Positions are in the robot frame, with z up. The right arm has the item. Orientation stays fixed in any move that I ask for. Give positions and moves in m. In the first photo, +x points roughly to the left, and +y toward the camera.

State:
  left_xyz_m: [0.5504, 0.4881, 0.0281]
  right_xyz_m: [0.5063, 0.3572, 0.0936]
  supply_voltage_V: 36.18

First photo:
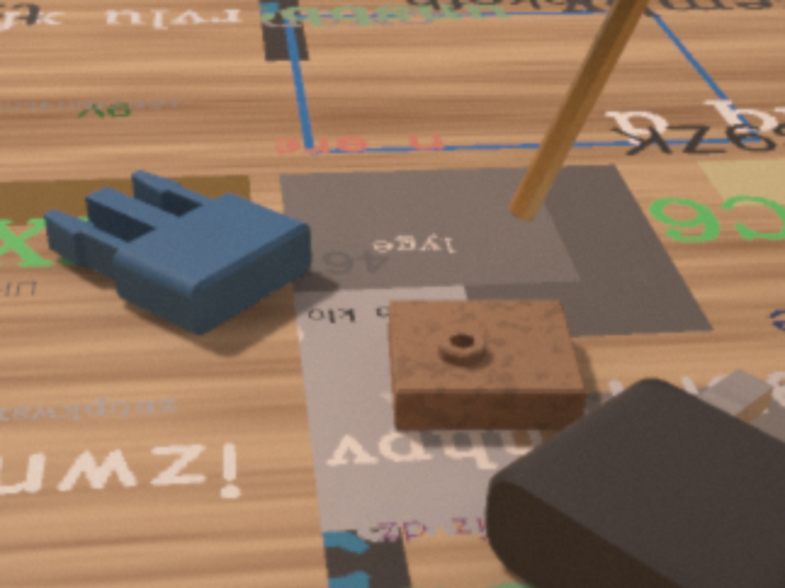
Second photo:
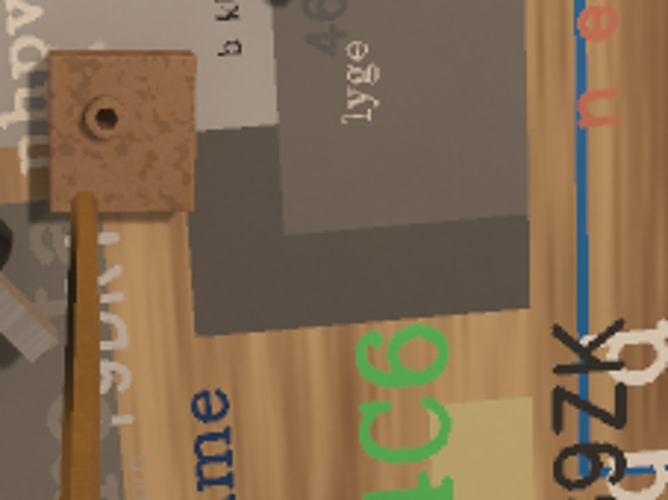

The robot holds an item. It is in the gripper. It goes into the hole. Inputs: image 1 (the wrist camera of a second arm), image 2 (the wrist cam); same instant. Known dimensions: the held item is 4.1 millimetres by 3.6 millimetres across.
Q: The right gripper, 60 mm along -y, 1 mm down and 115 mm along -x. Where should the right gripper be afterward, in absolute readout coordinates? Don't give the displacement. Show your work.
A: Now at [0.5063, 0.3572, 0.0936]
Move by [-0.1150, -0.0600, -0.0010]
x: 0.5063 - 0.1150 = 0.3913
y: 0.3572 - 0.0600 = 0.2972
z: 0.0936 - 0.0010 = 0.0926
Answer: [0.3913, 0.2972, 0.0926]

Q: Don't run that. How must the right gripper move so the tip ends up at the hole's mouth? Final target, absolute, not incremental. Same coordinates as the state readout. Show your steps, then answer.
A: Now at [0.5063, 0.3572, 0.0936]
Move by [0.0063, -0.0042, -0.0242]
x: 0.5063 + 0.0063 = 0.5126
y: 0.3572 - 0.0042 = 0.3530
z: 0.0936 - 0.0242 = 0.0694
Answer: [0.5126, 0.3530, 0.0694]
